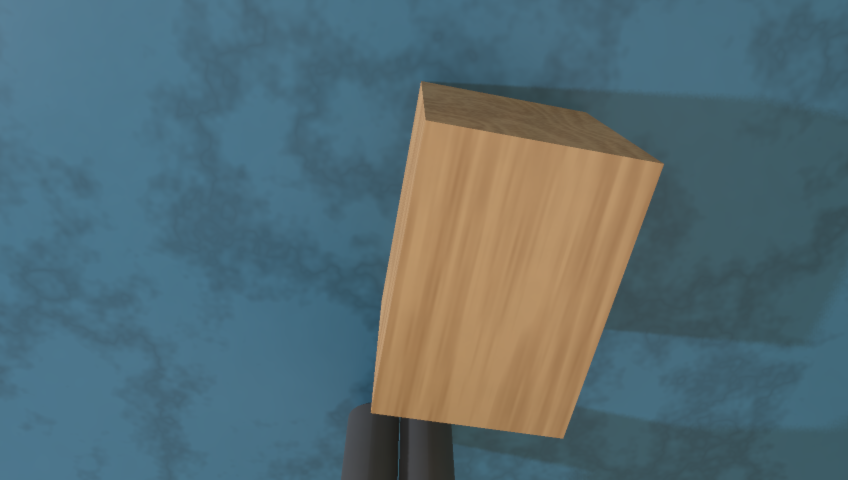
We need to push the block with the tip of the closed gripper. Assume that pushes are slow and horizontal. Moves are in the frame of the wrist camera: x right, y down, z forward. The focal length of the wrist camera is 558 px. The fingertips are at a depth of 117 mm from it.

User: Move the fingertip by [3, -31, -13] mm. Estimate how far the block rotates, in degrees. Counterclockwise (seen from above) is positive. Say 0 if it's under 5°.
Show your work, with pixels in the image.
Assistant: The push goes from [399, 420] to [414, 276].
In the image, it goes mostly up.
The center of mass is at [487, 249]. Projected to the push's height, it's at [479, 221].
The push's line passes left of the center of mass.
Pushing up, left of the center of mass, turns it clockwise.
Answer: -8

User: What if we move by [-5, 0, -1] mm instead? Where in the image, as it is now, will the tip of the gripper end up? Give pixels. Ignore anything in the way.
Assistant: [377, 422]

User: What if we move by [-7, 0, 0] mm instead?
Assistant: [365, 420]
